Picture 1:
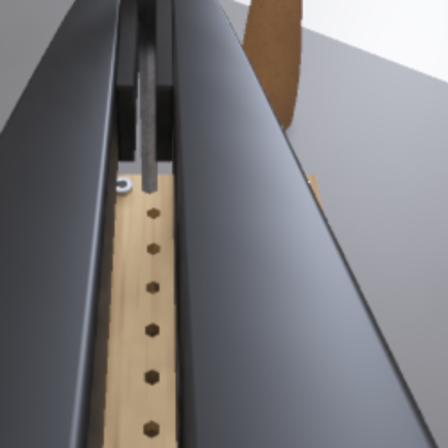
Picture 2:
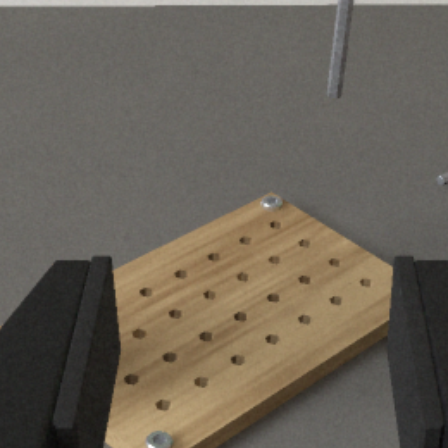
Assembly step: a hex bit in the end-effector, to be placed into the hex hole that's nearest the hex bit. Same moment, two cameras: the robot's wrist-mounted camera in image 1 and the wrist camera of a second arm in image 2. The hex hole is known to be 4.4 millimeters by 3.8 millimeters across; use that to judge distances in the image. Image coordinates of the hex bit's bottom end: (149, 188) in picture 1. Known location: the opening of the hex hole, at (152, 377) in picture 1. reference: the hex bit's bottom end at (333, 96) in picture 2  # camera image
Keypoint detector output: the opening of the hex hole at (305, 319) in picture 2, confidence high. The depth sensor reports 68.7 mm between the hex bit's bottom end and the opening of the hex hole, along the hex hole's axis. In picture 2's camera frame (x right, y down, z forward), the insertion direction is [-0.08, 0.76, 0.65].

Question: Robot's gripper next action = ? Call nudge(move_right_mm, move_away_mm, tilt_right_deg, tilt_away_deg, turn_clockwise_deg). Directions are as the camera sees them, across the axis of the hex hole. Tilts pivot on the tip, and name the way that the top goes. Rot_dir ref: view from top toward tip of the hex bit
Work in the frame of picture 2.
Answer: nudge(0.0, 0.0, 0, 0, 0)
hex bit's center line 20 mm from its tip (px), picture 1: (148, 113)
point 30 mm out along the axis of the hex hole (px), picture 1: (151, 305)
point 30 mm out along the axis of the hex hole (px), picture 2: (316, 230)
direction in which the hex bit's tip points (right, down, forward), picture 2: [-0.08, 0.76, 0.65]
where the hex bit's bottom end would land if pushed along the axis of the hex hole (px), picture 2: (305, 319)
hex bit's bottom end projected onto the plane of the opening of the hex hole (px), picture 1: (152, 377)
